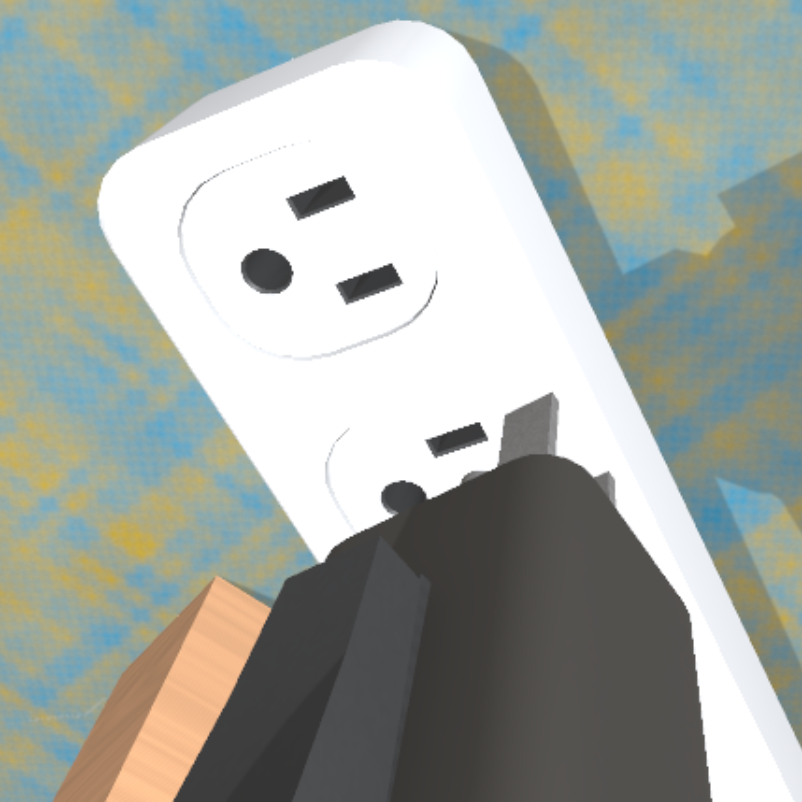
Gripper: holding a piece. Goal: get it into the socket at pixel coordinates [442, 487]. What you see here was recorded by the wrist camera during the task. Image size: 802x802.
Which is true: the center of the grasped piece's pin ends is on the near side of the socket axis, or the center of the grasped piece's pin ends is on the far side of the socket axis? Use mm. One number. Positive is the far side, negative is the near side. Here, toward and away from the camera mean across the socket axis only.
-17
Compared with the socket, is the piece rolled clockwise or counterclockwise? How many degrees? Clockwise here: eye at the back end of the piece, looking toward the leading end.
8° counterclockwise
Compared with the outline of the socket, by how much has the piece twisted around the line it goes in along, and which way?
Anticlockwise, 8°.
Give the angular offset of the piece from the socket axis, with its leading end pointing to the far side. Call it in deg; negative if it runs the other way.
0
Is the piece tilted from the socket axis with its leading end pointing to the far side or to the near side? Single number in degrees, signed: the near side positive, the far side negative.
0
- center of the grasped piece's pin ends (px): [523, 463]
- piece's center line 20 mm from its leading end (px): [505, 619]
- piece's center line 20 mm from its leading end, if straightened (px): [505, 619]
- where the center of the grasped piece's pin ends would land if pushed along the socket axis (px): [530, 396]
